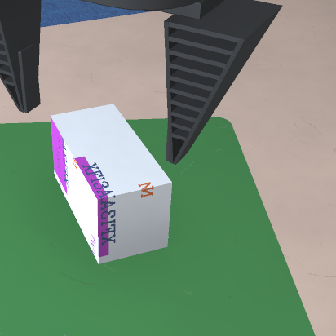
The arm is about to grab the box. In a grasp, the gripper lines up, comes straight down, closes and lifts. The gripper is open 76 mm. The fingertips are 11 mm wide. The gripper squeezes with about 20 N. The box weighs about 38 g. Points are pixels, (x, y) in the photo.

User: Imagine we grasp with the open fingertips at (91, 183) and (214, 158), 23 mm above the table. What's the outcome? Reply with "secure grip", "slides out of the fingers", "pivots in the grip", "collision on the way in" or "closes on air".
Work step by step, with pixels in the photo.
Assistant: Way in: a finger hits the box at (90, 159).
Answer: collision on the way in
